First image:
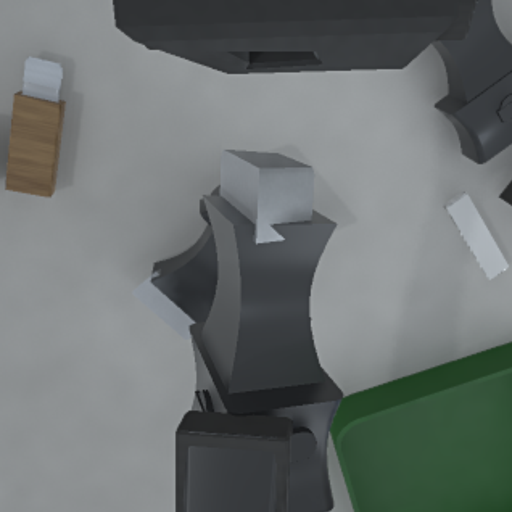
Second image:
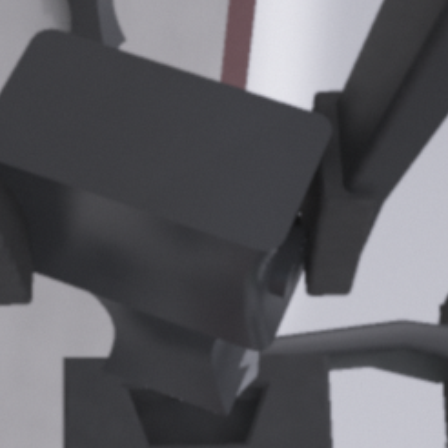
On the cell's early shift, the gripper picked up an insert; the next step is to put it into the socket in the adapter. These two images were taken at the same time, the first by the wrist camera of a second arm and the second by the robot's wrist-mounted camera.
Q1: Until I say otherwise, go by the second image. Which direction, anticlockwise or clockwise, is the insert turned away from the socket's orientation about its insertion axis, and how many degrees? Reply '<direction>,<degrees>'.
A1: clockwise,24

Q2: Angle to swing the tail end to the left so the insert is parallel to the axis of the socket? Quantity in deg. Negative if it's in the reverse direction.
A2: -2

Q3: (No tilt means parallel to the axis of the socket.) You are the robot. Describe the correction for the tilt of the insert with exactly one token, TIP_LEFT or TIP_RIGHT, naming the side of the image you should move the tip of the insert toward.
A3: TIP_LEFT

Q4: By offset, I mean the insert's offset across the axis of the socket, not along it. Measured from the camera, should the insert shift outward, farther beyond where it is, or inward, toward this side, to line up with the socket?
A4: Inward

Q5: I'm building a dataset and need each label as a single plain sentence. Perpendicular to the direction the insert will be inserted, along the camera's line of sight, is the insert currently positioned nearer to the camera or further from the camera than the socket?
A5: It is positioned further from the camera.

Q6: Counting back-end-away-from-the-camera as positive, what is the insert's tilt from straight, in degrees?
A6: 6 degrees

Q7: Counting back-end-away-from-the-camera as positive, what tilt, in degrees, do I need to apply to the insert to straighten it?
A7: -6 degrees
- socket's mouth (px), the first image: [274, 60]
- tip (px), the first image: [267, 158]
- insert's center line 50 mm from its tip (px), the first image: [256, 403]
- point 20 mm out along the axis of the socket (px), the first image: [280, 175]
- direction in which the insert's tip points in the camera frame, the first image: [0.08, -0.96, -0.26]
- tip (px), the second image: [184, 377]
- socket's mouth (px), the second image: [196, 414]
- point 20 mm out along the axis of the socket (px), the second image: [195, 383]
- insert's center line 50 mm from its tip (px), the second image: [162, 207]
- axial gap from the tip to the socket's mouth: 17.1 mm
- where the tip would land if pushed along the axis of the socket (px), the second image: [186, 404]
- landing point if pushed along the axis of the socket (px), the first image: [261, 61]

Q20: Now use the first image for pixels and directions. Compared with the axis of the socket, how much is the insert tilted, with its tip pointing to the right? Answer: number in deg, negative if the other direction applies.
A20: +6

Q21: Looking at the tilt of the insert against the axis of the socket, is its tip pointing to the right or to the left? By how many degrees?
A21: right, 6°
